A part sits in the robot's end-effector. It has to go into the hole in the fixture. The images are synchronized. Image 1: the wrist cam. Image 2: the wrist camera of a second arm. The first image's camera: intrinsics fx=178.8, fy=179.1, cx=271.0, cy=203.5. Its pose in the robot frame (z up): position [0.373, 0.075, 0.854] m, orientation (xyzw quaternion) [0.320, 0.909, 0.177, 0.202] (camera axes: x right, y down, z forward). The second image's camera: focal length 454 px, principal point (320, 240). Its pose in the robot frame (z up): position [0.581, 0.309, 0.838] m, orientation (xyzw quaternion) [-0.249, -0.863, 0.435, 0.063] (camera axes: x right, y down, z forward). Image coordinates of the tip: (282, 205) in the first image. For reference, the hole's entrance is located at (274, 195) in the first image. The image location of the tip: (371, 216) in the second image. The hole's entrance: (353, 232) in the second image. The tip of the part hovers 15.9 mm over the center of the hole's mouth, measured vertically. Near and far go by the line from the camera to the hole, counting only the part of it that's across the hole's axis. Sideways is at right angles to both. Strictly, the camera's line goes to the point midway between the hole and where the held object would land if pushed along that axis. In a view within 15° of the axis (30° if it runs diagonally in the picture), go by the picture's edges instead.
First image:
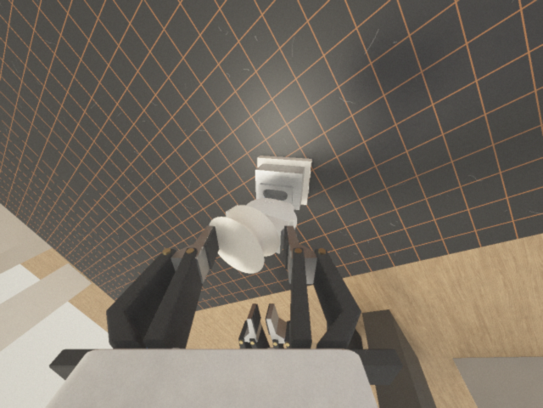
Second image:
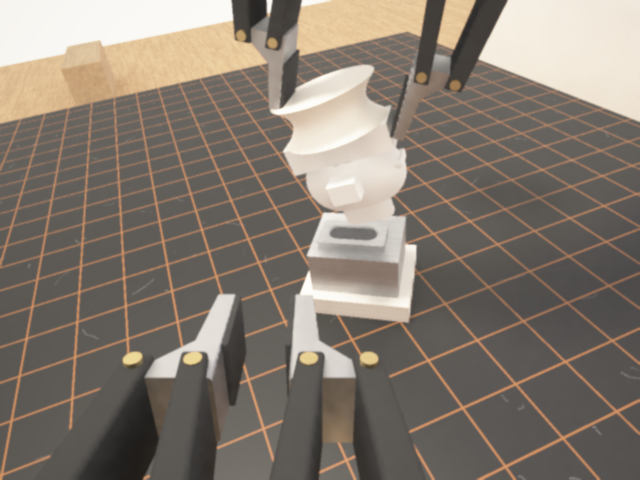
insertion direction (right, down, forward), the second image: [0.11, 0.78, 0.61]
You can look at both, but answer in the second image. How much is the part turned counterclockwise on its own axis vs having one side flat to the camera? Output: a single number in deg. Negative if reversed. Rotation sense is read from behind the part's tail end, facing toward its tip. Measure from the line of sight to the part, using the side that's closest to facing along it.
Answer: -20.5
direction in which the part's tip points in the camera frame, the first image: [0.52, -0.38, 0.76]
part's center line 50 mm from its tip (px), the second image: (341, 141)
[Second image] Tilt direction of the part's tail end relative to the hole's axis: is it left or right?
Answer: left
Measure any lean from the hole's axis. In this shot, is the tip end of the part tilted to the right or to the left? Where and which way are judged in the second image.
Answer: It's tilted to the right.
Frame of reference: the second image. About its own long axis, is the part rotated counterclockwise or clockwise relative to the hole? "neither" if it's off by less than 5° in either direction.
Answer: neither
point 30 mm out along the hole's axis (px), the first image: (268, 206)
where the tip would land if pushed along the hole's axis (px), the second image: (372, 237)
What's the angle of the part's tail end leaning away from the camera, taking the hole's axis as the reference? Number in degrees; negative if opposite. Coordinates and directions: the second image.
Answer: 4.3
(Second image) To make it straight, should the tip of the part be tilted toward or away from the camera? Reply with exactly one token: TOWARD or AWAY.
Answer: AWAY
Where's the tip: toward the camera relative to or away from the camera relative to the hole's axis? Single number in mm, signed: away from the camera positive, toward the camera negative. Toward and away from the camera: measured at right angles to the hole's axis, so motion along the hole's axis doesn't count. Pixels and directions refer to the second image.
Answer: -7
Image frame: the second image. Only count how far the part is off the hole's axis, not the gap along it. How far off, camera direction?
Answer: 7 mm too close to the camera.
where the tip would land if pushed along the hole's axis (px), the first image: (285, 199)
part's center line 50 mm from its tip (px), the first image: (256, 227)
